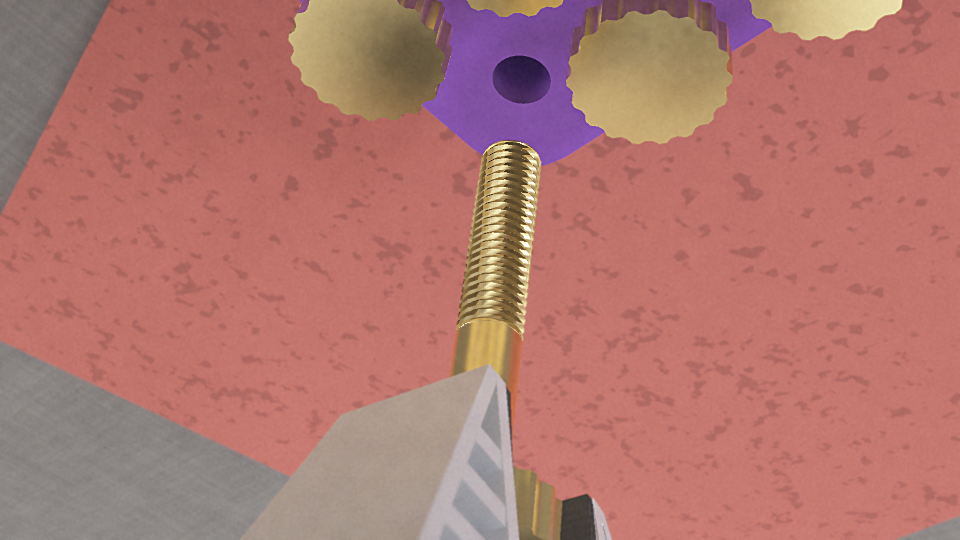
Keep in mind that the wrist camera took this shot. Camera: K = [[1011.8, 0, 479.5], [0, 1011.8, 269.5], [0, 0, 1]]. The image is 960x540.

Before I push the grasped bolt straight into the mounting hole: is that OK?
Not yet. Tilt the grasped bolt's rear end 2° to the left and 3° nearer to the camera, pivoting on its leading end. Move the grasped bolt 0.7 mm to the left. Then push it straight in.
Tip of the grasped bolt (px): (511, 159)
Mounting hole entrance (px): (521, 80)
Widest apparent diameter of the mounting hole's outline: 59 px
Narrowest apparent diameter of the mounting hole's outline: 48 px
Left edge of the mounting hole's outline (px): (492, 74)
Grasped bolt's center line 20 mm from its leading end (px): (496, 276)
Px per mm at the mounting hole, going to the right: 6.9
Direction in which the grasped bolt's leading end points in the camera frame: [0.11, -0.77, 0.63]
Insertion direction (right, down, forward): [0.14, -0.73, 0.67]
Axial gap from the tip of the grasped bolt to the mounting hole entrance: 17.9 mm
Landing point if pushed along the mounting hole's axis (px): (526, 78)
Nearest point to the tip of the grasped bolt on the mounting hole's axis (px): (506, 161)
